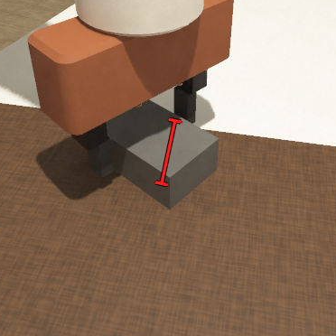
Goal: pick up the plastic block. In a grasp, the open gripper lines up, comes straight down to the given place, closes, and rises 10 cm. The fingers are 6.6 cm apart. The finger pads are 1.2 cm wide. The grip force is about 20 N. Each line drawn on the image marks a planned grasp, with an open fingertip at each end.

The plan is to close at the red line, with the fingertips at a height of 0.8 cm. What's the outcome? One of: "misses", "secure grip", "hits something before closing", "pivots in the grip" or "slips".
hits something before closing
